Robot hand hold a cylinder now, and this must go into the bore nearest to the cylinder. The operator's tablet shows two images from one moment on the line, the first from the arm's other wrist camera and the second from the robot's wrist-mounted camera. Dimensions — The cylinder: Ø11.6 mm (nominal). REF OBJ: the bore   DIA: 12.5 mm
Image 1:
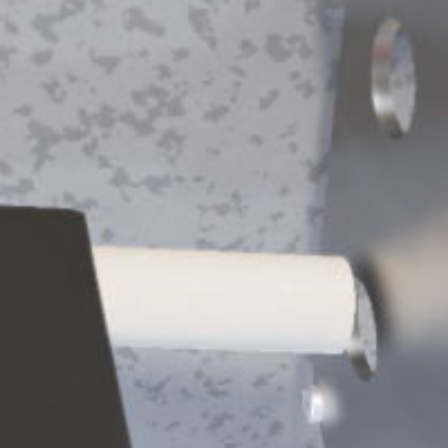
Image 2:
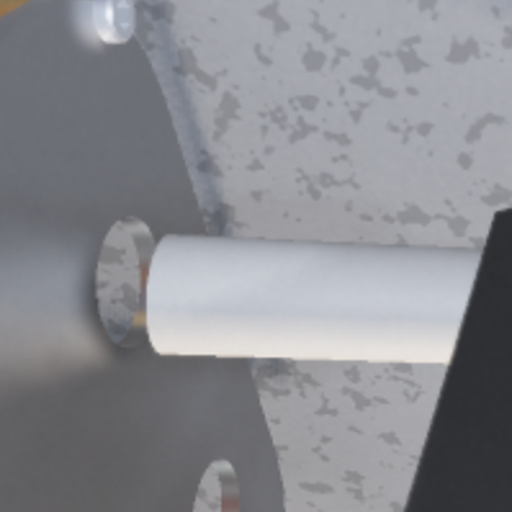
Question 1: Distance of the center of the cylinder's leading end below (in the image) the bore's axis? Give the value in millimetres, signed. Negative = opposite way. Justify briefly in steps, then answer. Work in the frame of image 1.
Tip at (339, 305), bore at (358, 328)
Gap along the axis ≈ 2.2 mm
Pushed straight in, it lands at (356, 303)
Its miss has a component of 25.5 px up in the image
Scale that way ≈ 8.39 px/mm
Offset = 25.5 / 8.39 = 3.0 mm
=> -3.0
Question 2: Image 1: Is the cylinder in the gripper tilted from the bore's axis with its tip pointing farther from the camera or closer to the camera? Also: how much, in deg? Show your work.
If it were straight, the cylinder would be seen about 73° from end-on
It's seen about 72° from end-on
Its rear end leans 73 - 72 = 1° closer to the camera, so its tip points farther from the camera
=> Farther, 1°
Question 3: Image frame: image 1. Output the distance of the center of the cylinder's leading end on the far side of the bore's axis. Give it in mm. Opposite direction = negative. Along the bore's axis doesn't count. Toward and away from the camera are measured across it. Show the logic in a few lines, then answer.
Image 1: tip at (339, 305), bore at (358, 328)
Image 2: tip at (167, 293), bore at (130, 282)
Let g be the gap along the axis, d the offset away from image 1's camera, and s the offset downward in image 1
s ≈ -3.0 mm
In image 1 it looks 1.9 mm out along the axis: 0.95 g + 0.3 d = 1.9
In image 2 it looks 1.2 mm across the axis (down is positive): -0.98 d - 0.2 s = 1.2
Solving: g = 2.2 mm, d = -0.6 mm
=> -0.6
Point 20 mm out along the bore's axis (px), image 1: (194, 345)
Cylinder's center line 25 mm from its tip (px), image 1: (131, 296)
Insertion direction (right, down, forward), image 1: [0.99, -0.09, 0.11]
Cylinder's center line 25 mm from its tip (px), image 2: (430, 304)
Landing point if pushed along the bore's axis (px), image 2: (144, 293)
